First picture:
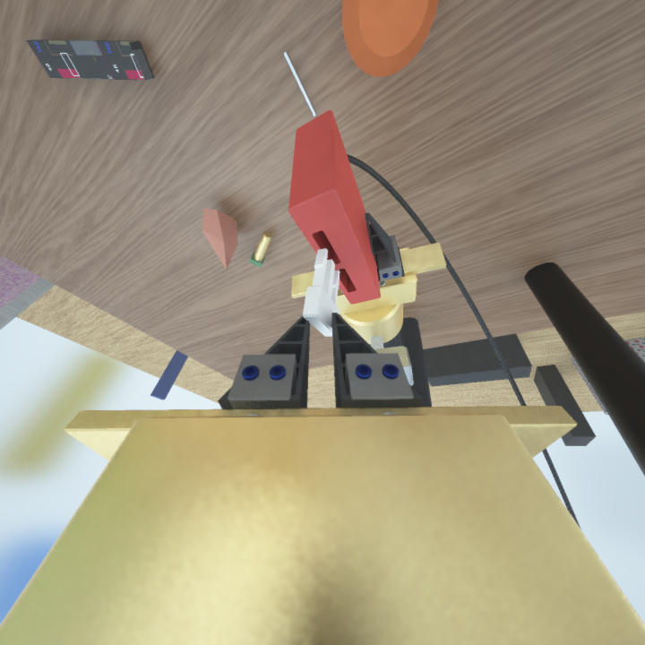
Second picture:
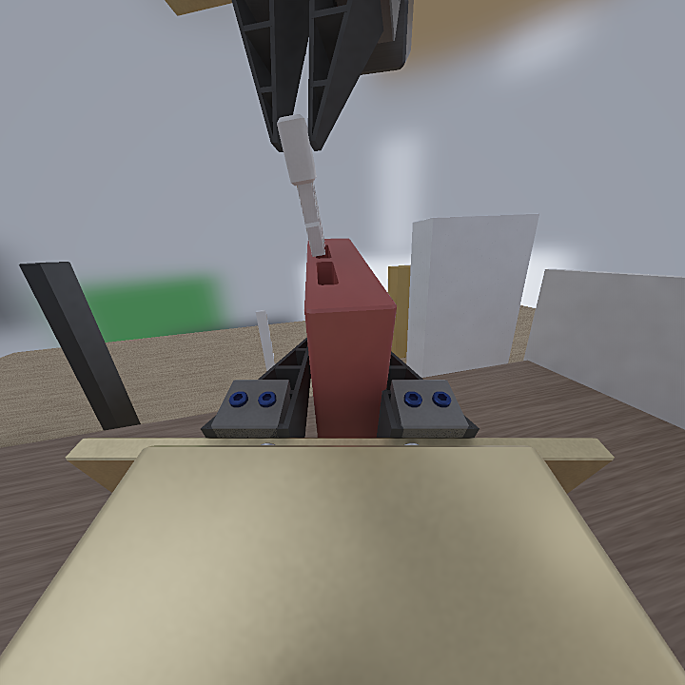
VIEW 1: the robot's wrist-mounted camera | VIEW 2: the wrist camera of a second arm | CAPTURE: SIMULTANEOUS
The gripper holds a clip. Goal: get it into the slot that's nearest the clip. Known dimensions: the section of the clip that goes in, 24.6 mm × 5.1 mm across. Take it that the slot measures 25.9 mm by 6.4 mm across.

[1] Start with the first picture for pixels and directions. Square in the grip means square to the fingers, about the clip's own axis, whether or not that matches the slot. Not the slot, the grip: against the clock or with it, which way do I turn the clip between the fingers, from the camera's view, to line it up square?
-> with

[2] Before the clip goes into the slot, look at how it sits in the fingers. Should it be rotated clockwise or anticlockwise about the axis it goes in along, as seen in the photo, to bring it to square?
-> It should be rotated clockwise.

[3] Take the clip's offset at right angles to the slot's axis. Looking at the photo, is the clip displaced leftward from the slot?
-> No

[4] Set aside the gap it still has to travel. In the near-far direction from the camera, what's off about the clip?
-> It's too far from the camera.

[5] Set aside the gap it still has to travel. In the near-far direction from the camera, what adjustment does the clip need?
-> Move it nearer the camera.

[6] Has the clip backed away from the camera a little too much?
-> Yes

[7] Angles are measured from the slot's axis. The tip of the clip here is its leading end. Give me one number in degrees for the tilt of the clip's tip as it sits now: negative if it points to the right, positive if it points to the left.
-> -7°

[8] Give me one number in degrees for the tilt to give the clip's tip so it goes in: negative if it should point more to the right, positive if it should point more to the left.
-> +7°

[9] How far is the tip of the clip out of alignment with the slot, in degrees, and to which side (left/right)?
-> 7 degrees, right

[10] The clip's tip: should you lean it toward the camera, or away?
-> away

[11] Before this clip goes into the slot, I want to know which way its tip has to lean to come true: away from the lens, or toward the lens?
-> Away from the lens
